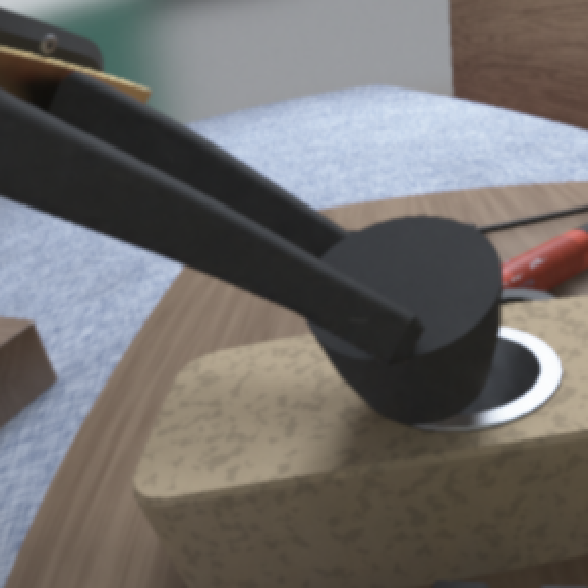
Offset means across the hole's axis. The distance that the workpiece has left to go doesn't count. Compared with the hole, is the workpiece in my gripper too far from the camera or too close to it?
It's too close to the camera.
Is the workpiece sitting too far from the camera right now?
No
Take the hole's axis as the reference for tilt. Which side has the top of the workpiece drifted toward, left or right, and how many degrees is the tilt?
Left, 4.1°
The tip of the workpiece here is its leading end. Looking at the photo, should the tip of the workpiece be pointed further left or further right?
It should be pointed further left.
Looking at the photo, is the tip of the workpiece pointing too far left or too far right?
It's pointing too far right.
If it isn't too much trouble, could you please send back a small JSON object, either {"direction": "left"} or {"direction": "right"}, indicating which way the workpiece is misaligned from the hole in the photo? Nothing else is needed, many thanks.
{"direction": "left"}
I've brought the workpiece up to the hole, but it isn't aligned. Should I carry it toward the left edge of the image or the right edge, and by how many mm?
The right edge, 8 mm
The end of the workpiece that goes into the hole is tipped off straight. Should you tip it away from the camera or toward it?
toward
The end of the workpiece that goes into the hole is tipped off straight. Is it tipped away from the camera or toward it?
away
